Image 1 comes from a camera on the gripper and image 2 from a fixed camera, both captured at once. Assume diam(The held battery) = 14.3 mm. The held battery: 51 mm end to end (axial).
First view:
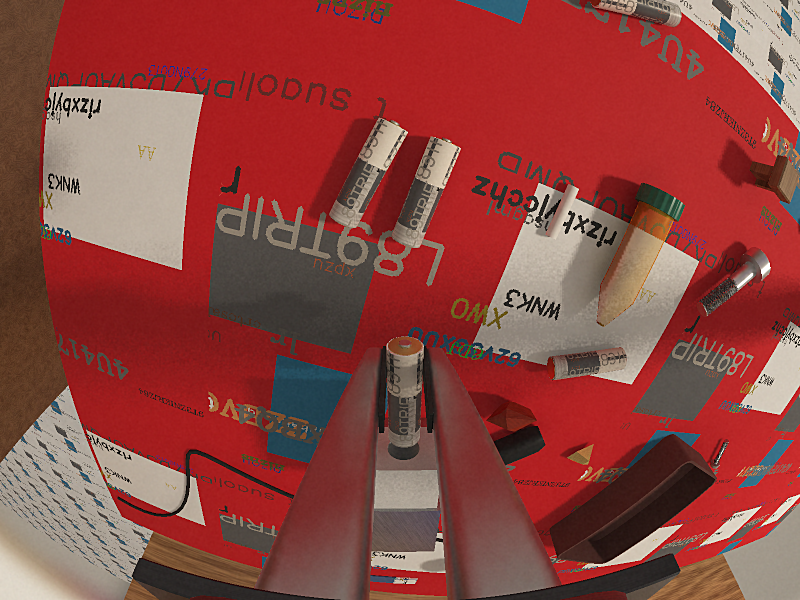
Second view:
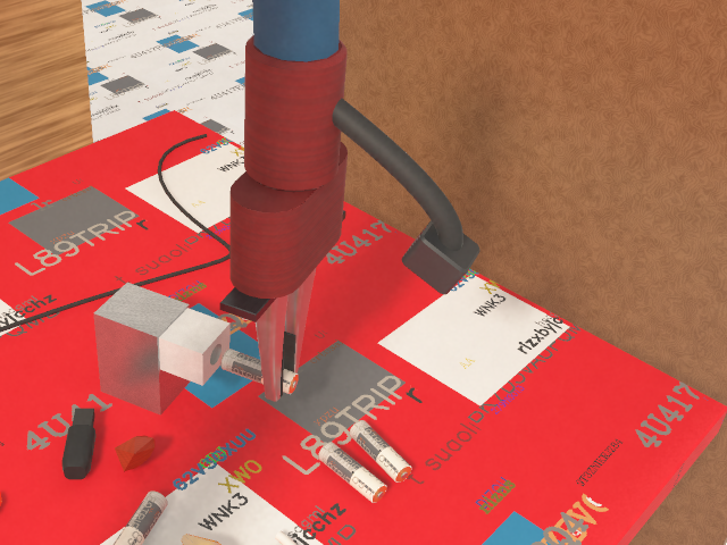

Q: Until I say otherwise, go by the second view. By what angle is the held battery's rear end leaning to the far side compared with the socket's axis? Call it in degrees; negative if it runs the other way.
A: 0
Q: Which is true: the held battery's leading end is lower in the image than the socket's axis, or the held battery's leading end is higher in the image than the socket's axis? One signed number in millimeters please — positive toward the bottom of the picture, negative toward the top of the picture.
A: 0.3
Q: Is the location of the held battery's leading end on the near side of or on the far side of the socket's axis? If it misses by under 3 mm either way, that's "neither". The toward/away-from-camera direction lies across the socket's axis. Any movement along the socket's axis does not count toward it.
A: neither
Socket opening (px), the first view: x=403, y=448
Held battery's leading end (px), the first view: x=404, y=436
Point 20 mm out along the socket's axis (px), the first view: x=403, y=418
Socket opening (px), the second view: x=215, y=354
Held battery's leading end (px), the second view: x=226, y=358
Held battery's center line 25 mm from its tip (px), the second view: x=259, y=371
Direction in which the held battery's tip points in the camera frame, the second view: [-0.91, -0.30, 0.27]
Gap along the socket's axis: 7.8 mm
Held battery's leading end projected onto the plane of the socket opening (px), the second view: x=215, y=354
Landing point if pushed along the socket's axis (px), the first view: x=404, y=447
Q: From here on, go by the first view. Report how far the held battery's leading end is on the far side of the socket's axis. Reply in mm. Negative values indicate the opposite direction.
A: 0.2
